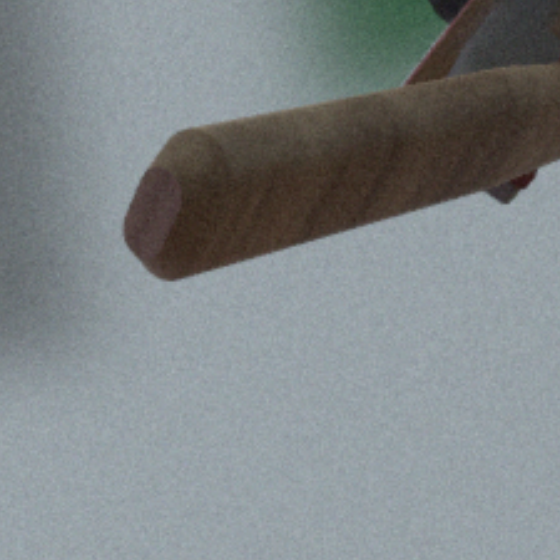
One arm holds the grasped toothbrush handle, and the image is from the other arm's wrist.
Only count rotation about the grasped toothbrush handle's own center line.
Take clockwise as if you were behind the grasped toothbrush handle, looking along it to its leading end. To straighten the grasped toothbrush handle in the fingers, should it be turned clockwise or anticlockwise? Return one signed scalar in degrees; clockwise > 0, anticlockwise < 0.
-10

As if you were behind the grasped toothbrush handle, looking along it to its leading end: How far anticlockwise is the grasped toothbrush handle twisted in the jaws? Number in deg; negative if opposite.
-10

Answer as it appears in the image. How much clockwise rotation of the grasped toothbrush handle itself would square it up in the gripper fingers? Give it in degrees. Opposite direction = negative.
10

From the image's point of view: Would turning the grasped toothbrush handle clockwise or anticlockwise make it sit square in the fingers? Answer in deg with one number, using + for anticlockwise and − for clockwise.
-10
